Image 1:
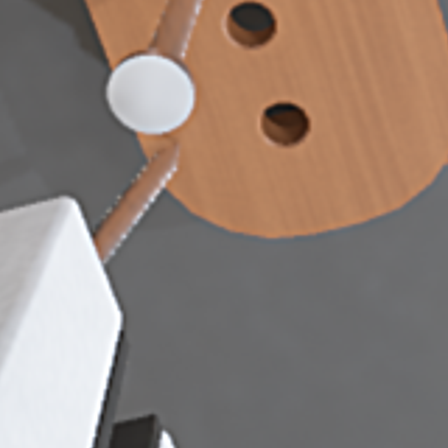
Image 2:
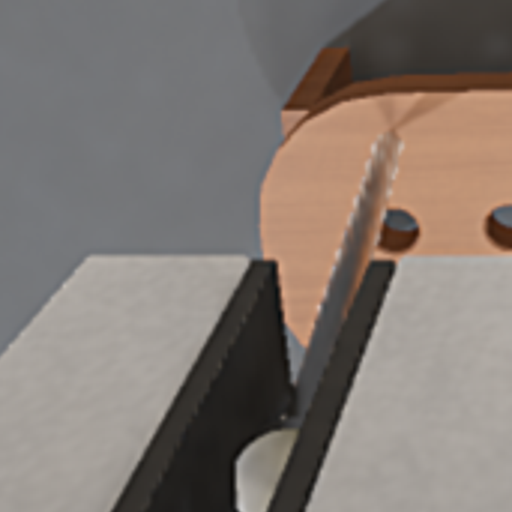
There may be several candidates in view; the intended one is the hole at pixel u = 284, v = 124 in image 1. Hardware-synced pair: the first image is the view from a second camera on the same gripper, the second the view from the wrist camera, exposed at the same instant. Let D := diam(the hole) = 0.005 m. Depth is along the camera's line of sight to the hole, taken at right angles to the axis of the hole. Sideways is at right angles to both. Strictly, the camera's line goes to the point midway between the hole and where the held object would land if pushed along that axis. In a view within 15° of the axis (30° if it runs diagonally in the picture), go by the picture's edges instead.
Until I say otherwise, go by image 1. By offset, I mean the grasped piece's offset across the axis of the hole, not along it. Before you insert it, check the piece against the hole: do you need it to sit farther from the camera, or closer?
Closer
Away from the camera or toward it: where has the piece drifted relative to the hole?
Away from it
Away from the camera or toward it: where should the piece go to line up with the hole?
Toward it
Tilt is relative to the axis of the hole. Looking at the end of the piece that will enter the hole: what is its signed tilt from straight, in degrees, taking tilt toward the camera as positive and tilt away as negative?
-2.5°
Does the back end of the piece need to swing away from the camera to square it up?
Yes
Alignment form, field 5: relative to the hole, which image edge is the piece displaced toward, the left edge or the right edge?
Left edge
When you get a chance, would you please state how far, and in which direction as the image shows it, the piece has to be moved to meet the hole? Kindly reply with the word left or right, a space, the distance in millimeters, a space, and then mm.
right 10 mm
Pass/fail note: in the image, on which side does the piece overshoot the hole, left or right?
Left
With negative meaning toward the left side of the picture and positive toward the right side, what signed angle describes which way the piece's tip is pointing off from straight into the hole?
+11.8°
